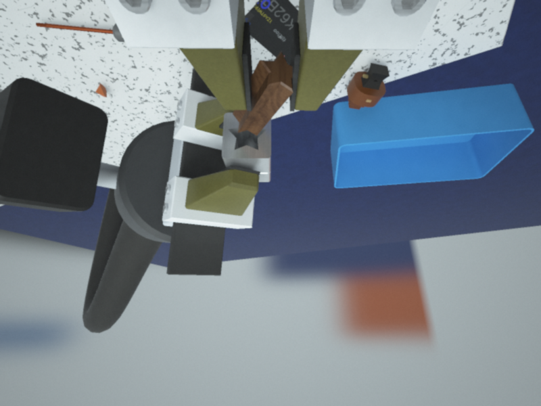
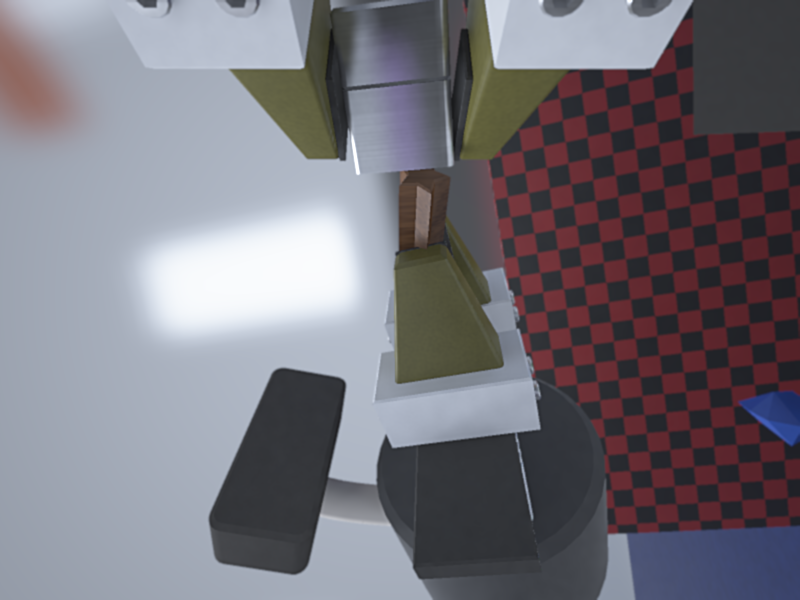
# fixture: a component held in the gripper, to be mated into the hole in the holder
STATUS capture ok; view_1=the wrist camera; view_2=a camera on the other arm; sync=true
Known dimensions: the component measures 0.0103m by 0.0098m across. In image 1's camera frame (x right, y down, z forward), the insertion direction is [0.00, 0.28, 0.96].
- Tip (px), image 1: (247,121)
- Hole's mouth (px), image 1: (246,135)
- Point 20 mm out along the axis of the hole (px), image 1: (241,99)
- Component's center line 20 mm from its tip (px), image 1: (267,92)
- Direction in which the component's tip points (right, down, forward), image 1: [-0.33, 0.14, 0.93]
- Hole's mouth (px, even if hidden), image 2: (406,156)
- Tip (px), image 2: (422,174)
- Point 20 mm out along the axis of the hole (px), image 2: (415,250)
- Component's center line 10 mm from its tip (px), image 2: (420,213)
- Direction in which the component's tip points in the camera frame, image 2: [0.00, -0.60, -0.80]
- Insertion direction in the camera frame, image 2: [-0.11, -0.82, -0.56]
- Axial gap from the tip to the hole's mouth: 4 mm
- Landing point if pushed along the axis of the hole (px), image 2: (420,154)
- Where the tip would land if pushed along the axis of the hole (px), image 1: (248,127)
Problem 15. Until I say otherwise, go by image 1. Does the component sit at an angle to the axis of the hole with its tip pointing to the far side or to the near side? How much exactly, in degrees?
11° to the far side
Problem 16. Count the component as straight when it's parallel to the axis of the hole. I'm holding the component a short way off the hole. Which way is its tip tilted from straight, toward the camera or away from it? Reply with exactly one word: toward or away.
away
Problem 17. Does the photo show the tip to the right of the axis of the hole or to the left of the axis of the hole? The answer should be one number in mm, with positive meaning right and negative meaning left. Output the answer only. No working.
1
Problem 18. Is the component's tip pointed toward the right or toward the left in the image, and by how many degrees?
Toward the left, 18°
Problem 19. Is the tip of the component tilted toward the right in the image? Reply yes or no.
no
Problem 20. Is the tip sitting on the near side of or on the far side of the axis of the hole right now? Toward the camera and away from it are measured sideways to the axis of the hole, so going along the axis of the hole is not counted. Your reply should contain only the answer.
Far side
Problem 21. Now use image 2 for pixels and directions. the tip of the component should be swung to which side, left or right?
left
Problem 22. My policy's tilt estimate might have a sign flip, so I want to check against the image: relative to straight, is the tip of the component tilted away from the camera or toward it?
The tip is tilted toward the camera.
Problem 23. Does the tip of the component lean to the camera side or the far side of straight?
It leans to the camera side, by 20°.
